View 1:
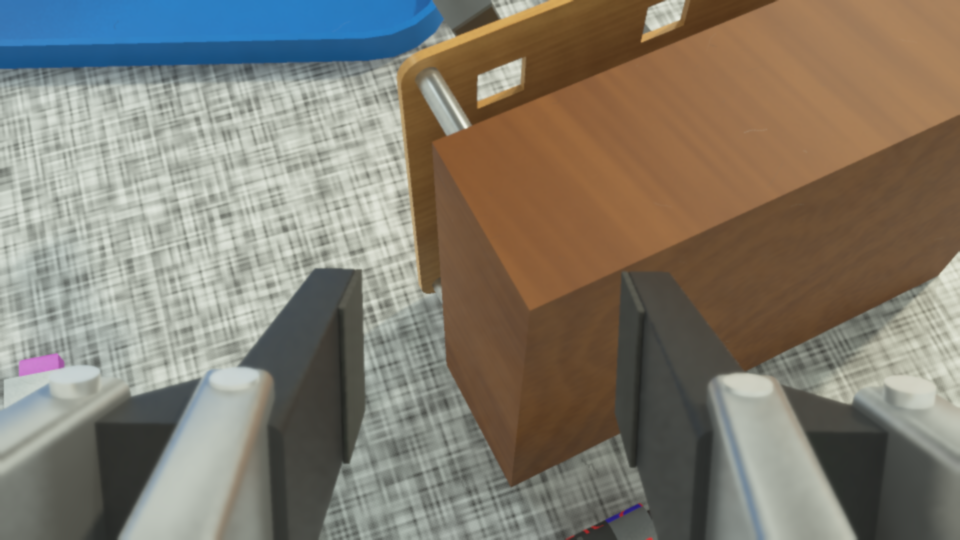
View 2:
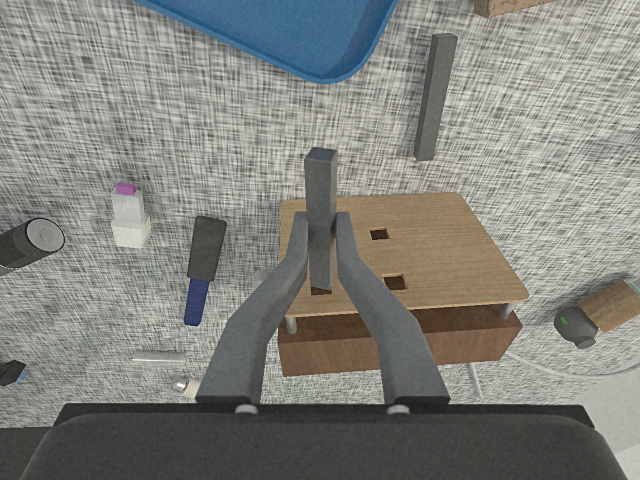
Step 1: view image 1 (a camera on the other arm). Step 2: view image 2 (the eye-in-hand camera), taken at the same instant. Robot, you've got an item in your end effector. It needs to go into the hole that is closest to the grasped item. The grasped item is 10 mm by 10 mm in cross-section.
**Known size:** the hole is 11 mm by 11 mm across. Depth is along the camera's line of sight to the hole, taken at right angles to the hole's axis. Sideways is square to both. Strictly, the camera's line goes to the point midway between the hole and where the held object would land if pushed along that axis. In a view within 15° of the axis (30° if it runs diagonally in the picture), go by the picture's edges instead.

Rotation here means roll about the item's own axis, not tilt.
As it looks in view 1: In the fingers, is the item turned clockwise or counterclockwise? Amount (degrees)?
Counterclockwise, 15.7°
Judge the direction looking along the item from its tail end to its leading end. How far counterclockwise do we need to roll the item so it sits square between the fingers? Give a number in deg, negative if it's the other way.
15.7
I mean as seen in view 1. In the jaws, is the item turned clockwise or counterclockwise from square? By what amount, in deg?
Counterclockwise, 15.7°
